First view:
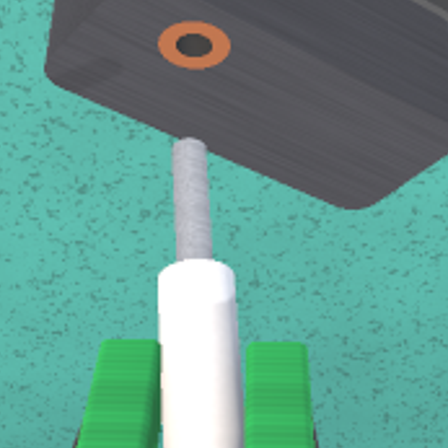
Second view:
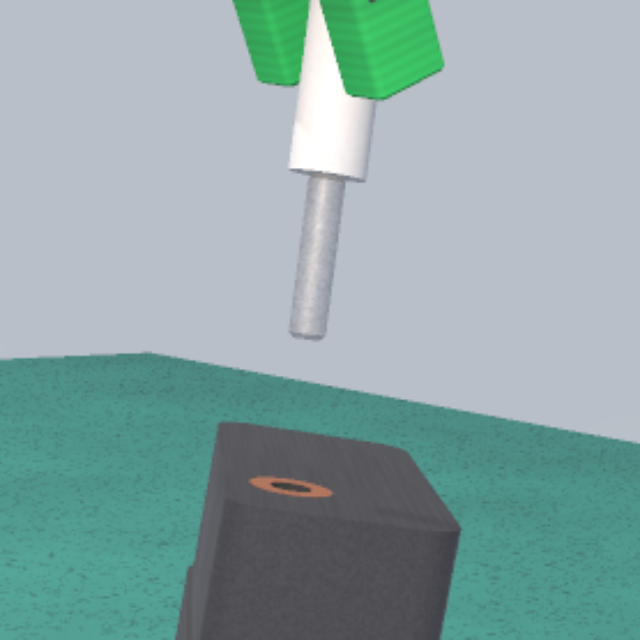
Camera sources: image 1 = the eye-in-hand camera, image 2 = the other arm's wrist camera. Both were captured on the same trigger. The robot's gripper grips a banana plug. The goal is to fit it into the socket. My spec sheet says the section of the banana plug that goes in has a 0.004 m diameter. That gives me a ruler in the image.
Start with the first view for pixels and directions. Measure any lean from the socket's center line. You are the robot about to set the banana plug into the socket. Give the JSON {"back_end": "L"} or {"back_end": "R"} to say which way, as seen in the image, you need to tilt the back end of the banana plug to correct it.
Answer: {"back_end": "L"}
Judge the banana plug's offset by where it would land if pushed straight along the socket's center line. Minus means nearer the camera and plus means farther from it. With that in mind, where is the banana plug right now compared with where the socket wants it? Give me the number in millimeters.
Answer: -1.5 mm
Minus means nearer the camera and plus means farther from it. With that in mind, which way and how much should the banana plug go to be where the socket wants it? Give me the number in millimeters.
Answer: +1.5 mm
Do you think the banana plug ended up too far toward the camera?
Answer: Yes
